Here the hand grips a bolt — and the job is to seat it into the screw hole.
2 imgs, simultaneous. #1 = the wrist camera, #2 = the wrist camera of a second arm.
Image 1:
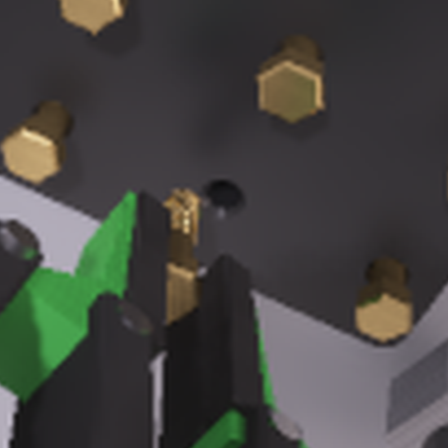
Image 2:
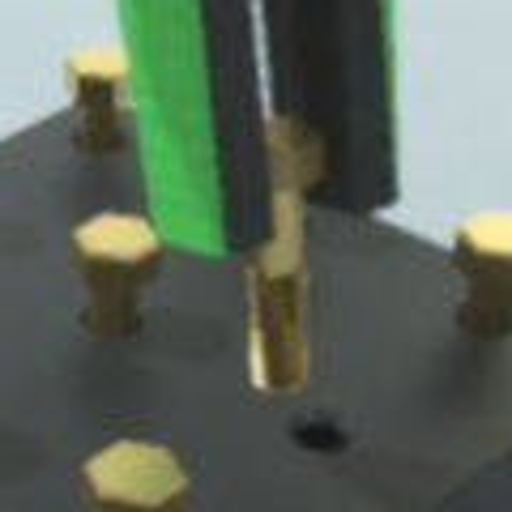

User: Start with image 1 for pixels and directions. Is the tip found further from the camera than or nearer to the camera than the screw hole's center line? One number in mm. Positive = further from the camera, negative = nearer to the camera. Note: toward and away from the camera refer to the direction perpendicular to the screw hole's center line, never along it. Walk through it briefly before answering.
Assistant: Image 1: tip at (183, 204), screw hole at (222, 198)
Image 2: tip at (281, 383), screw hole at (322, 431)
Let g be the gap along the axis, d the offset away from image 1's camera, and s the offset to the right in image 1
s ≈ -6.1 mm
In image 1 it looks 3.0 mm out along the axis: 0.59 g + 0.8 d + 0.02 s = 3.0
In image 2 it looks 4.7 mm out along the axis: 0.81 g - 0.25 d + 0.53 s = 4.7
Solving: g = 9.0 mm, d = -2.7 mm
Answer: -2.7

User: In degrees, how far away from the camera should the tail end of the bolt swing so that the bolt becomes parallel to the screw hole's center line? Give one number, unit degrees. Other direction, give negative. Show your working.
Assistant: If it were straight, the bolt would be seen about 37° from end-on
It's seen about 27° from end-on
Its tail end leans 37 - 27 = 10° nearer to the camera, so its tip points further from the camera
Answer: 10
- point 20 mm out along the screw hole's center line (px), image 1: (200, 269)
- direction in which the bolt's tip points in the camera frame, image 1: [0.15, -0.45, 0.88]
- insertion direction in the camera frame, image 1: [0.26, -0.58, 0.77]
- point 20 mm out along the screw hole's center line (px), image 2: (341, 283)
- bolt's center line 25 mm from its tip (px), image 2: (273, 170)
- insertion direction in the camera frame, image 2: [0.03, 0.82, 0.57]
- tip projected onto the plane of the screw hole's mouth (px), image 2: (273, 447)
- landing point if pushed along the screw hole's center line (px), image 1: (193, 175)

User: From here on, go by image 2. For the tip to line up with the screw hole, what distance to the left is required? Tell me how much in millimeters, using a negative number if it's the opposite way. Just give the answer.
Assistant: -5.1

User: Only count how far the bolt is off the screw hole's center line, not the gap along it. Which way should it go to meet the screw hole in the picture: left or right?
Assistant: Right
